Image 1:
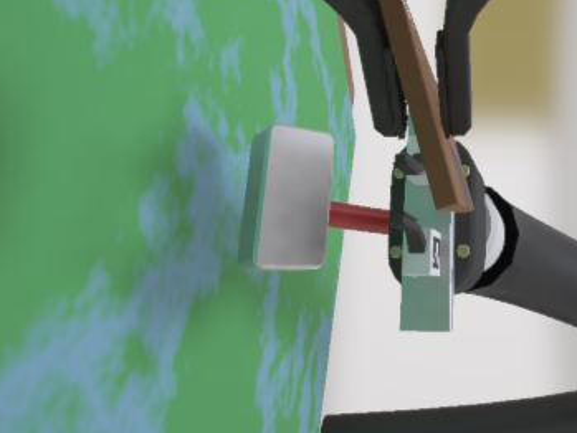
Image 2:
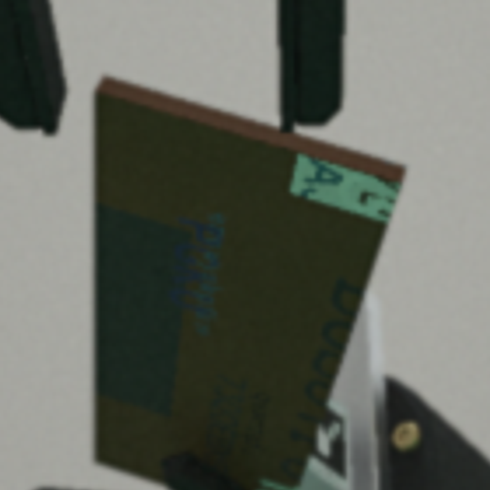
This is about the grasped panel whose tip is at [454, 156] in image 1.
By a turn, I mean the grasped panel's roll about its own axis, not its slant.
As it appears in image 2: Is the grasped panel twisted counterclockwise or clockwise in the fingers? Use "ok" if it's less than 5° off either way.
clockwise
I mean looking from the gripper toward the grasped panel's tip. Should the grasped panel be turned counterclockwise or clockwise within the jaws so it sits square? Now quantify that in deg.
clockwise, 16°
